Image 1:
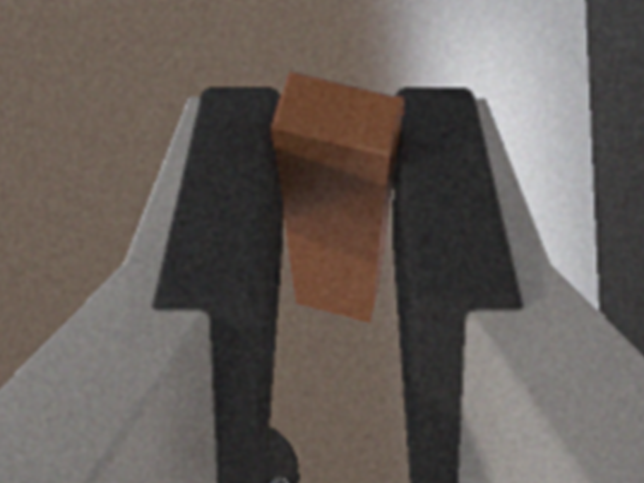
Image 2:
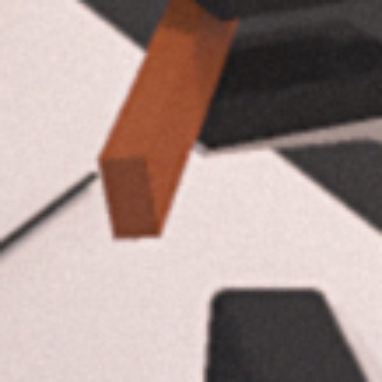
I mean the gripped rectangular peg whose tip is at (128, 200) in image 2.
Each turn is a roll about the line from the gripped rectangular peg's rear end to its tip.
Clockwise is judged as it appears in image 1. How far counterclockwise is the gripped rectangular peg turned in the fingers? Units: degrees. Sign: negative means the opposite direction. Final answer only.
-15
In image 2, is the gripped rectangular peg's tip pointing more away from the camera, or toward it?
toward
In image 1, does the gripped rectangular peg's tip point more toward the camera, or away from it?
away
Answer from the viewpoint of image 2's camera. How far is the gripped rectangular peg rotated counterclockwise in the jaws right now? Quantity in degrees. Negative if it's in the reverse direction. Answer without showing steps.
15
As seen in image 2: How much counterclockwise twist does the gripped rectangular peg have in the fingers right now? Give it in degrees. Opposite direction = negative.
15
